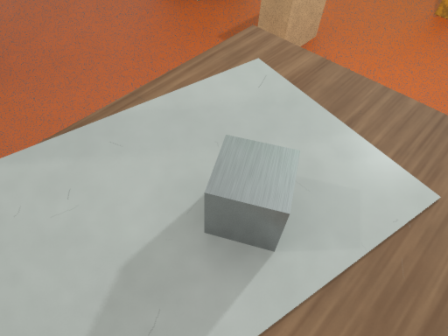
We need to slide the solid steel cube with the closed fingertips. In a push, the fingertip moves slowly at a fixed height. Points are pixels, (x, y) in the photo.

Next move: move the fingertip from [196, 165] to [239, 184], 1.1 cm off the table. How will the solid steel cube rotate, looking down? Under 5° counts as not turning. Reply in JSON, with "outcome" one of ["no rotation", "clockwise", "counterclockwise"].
{"outcome": "clockwise"}

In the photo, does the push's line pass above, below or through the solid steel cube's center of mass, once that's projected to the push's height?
Above it

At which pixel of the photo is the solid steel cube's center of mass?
[250, 193]

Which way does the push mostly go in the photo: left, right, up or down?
right
